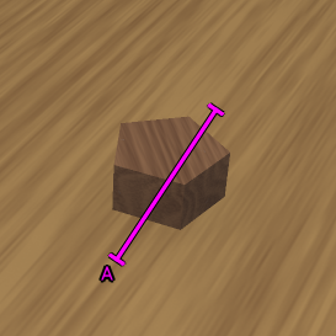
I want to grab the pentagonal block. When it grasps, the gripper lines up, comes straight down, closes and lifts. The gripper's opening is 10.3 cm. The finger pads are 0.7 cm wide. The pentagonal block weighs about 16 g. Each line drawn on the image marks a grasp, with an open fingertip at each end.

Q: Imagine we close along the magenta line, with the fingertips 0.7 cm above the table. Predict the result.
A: It's held firmly, and lifts cleanly.
